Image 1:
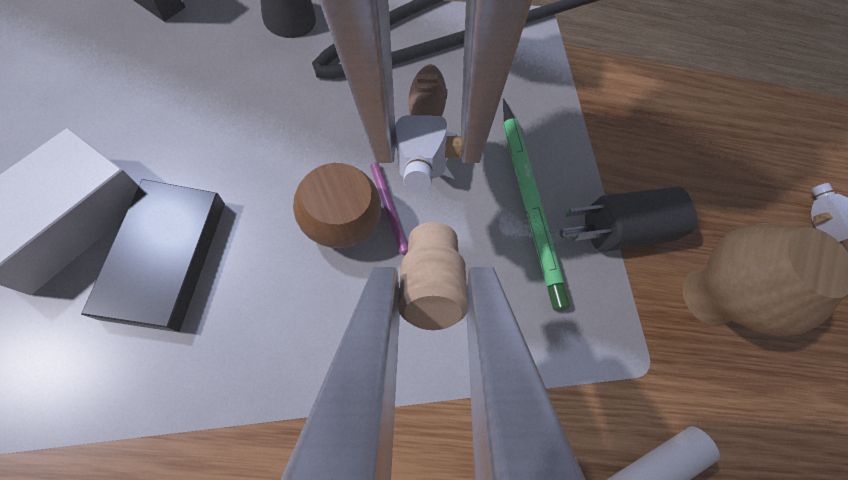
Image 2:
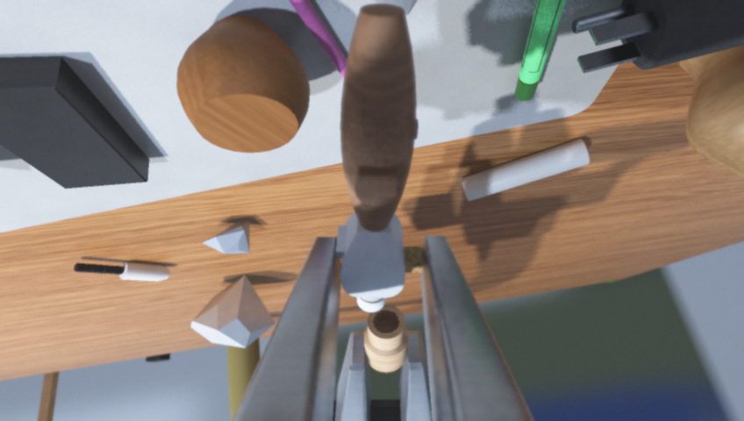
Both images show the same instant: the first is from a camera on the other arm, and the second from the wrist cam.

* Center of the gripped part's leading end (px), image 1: (417, 182)
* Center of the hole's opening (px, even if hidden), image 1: (433, 240)
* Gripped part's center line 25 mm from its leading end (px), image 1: (422, 138)
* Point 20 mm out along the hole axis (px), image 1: (433, 194)
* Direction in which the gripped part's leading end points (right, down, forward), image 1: [-0.04, 0.69, -0.72]
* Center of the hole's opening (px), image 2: (386, 321)
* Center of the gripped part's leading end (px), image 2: (371, 300)
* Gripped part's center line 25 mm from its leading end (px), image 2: (373, 245)
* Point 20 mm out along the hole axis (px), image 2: (386, 287)
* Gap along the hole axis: 20.1 mm
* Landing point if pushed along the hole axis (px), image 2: (372, 333)
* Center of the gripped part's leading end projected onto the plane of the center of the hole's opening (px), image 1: (415, 228)
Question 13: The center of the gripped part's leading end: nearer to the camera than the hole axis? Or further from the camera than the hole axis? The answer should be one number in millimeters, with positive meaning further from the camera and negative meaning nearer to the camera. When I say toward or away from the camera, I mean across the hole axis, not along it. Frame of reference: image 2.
-4.4
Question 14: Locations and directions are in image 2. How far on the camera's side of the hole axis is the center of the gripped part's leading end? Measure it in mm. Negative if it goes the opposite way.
4.4
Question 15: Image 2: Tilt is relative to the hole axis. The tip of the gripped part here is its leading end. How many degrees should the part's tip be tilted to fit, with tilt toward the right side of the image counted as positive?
3°
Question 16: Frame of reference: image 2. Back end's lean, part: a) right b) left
a
